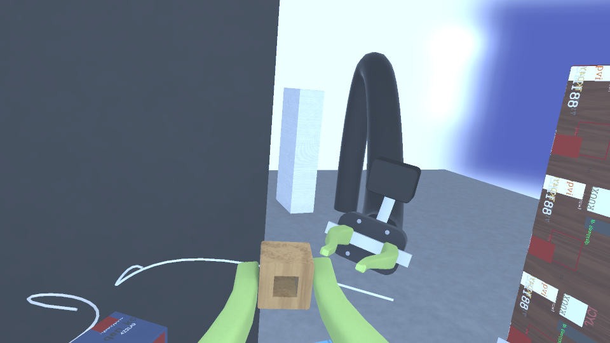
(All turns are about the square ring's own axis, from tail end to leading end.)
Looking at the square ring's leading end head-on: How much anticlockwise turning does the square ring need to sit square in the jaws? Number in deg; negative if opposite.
-6.6
